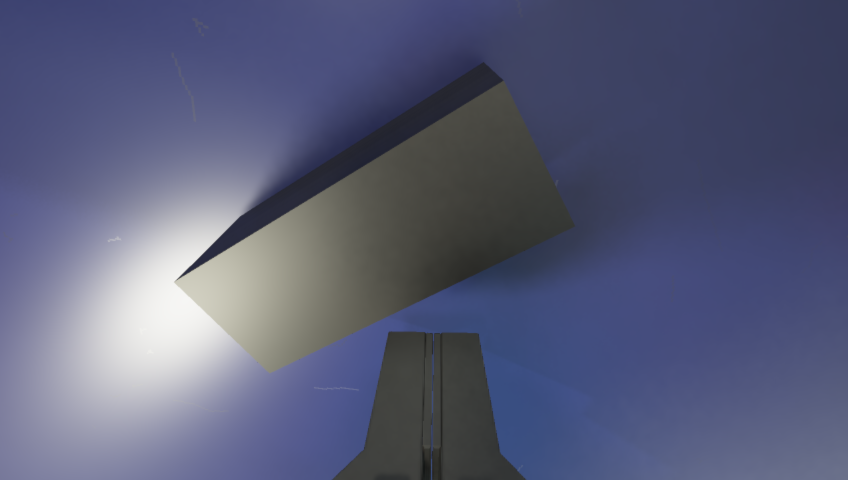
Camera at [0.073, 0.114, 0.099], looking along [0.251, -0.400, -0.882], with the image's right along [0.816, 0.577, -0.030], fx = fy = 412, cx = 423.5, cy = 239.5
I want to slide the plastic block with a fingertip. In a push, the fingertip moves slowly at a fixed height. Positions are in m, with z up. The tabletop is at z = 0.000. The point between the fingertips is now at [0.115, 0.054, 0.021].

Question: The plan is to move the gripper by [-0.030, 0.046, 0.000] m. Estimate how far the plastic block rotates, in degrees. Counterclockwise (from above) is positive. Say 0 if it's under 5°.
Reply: 35

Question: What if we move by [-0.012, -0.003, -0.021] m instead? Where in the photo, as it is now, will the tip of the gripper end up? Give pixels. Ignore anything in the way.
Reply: [395, 289]

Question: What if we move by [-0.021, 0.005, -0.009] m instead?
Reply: [377, 279]

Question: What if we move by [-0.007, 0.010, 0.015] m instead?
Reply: [435, 361]

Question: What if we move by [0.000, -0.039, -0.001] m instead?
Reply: [355, 429]
